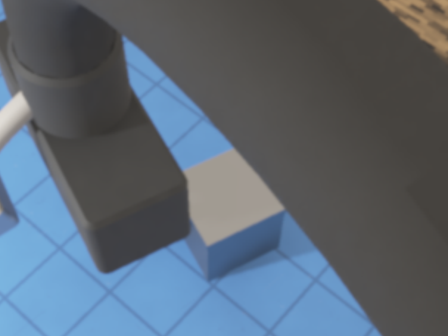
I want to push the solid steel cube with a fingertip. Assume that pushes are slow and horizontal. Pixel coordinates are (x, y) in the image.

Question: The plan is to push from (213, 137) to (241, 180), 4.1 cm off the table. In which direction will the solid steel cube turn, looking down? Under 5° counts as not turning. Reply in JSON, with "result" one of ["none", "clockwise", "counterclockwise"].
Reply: {"result": "clockwise"}
